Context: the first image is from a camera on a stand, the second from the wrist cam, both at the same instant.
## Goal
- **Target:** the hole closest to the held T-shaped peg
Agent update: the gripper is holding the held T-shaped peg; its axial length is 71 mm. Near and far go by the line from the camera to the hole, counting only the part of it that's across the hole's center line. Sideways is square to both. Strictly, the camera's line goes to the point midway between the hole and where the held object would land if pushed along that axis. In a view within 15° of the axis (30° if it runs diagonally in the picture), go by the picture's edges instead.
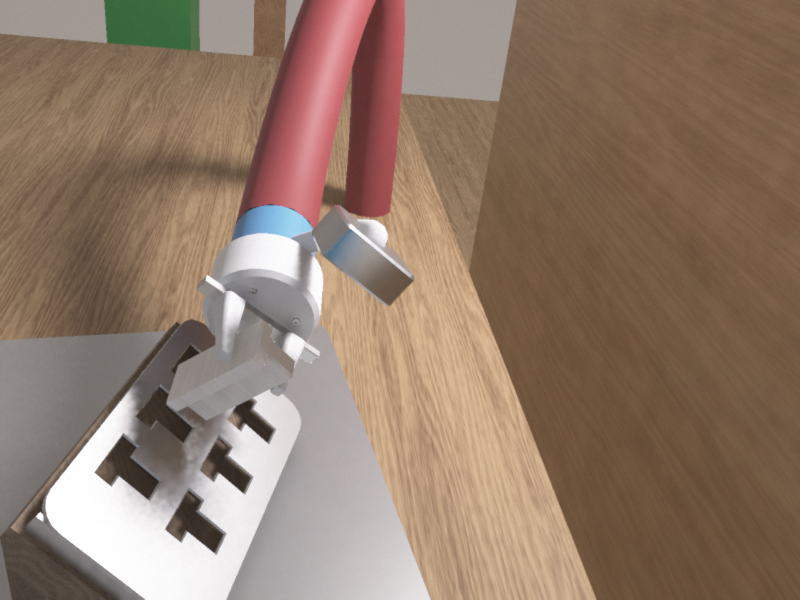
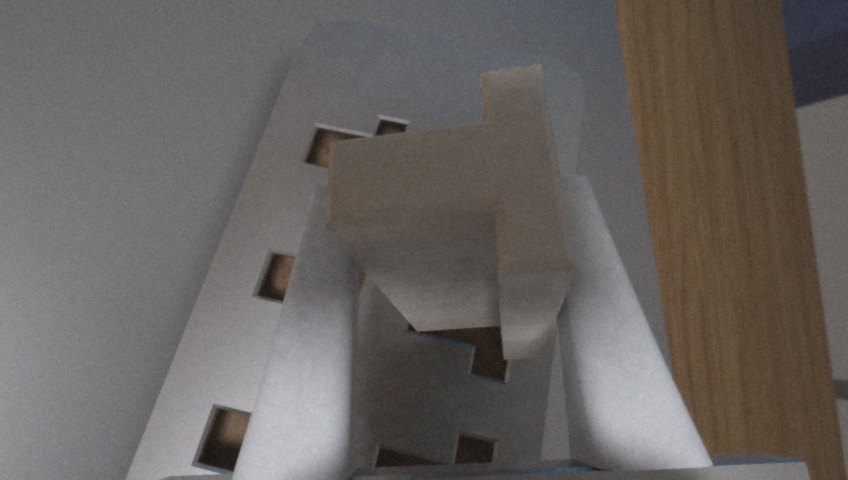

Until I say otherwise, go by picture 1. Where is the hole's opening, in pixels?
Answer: (169, 417)

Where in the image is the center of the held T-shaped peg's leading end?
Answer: (189, 398)

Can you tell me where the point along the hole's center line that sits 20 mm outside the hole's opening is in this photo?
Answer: (188, 401)

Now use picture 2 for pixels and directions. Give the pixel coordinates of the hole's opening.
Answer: (462, 317)

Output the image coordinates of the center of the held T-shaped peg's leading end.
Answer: (473, 303)

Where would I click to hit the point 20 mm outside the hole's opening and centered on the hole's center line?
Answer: (468, 304)

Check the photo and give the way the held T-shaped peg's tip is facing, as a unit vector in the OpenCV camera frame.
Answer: [0.17, 0.38, 0.91]

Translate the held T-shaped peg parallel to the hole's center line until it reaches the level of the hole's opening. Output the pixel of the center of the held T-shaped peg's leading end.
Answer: (465, 318)

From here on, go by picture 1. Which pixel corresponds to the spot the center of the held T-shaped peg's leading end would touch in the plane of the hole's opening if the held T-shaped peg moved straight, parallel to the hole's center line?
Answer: (168, 416)

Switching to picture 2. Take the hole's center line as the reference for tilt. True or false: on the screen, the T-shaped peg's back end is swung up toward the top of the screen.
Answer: True

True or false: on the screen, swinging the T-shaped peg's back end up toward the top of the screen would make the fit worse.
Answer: True

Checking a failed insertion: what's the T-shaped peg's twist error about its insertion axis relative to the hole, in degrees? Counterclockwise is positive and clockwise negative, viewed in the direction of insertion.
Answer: 15°

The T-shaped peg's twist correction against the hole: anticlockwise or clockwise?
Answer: The twist correction is clockwise.
